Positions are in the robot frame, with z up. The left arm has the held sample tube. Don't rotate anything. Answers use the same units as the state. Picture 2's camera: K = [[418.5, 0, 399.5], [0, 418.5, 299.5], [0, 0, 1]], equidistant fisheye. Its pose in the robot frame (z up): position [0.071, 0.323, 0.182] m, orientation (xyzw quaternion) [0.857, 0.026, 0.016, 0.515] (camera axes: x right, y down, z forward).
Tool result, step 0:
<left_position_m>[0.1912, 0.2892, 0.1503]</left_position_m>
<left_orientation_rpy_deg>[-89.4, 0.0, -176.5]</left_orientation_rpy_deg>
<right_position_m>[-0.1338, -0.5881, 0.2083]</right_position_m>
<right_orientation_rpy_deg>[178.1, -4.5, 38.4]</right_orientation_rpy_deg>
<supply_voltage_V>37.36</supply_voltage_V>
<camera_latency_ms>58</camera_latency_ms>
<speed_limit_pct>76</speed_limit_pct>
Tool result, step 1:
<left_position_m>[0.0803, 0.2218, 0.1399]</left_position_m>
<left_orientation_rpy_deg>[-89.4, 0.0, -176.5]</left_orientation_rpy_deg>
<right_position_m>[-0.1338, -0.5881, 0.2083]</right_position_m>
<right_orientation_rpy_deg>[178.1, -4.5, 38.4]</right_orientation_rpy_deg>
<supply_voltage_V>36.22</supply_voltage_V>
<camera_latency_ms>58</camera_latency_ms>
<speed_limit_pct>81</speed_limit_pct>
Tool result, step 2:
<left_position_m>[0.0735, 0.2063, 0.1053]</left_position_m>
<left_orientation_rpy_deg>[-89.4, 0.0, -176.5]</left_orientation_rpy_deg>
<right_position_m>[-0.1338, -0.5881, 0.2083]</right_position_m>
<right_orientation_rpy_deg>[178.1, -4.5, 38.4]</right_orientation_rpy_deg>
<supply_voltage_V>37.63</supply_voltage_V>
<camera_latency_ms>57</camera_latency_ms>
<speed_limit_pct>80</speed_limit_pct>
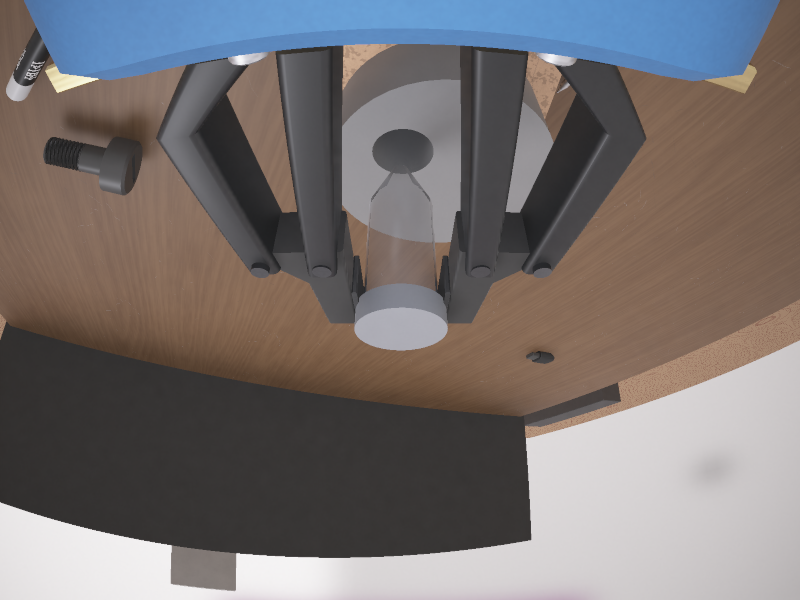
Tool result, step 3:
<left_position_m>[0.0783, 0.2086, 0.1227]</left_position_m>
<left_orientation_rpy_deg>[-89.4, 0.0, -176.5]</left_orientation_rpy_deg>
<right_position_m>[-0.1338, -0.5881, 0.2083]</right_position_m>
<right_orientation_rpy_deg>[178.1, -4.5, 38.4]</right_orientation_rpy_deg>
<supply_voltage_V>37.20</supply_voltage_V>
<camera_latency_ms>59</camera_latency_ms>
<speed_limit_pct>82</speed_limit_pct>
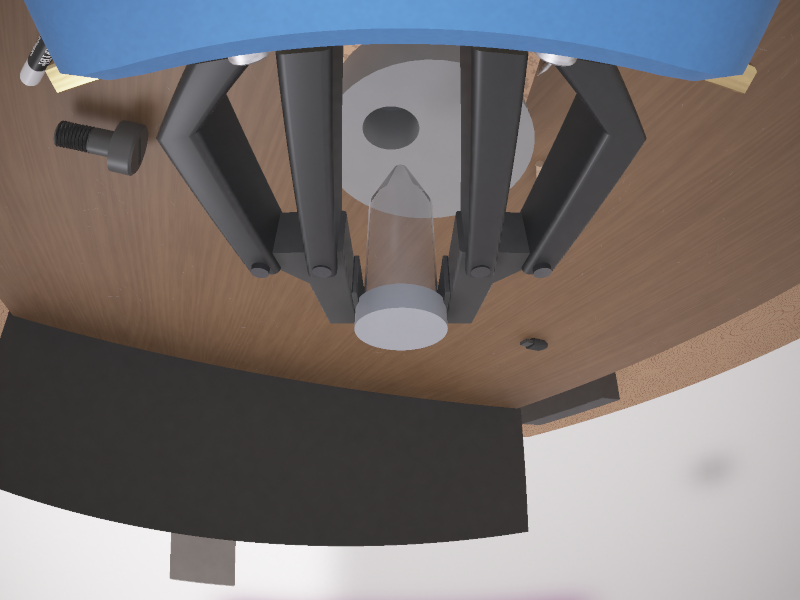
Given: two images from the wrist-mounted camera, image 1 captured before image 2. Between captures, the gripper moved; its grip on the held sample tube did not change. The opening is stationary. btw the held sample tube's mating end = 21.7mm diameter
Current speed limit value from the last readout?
82%
